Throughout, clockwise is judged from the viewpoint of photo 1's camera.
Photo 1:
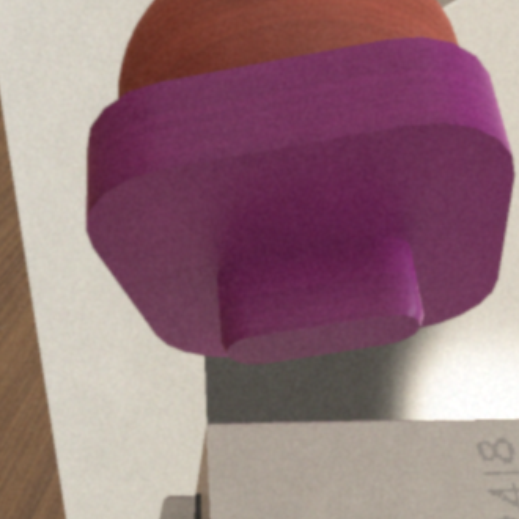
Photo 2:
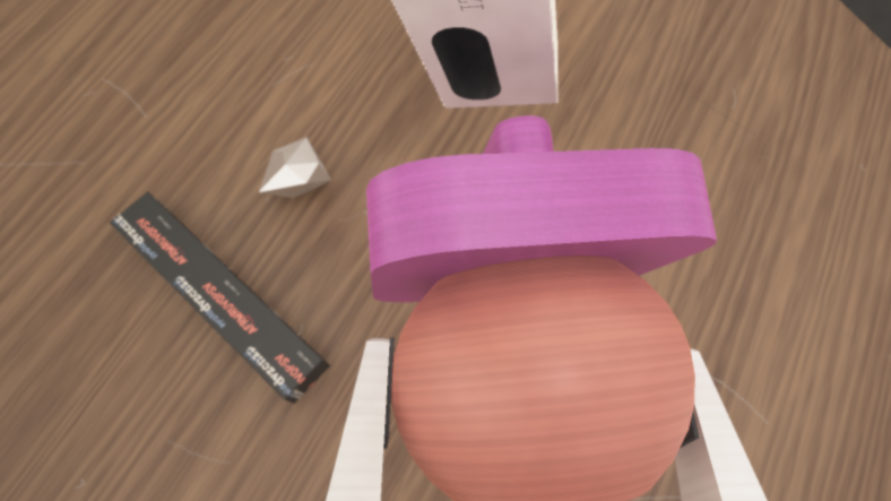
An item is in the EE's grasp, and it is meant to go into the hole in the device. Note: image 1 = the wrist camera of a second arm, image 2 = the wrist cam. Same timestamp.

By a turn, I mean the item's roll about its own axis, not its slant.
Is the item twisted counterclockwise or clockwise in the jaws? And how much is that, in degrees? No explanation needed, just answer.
0°
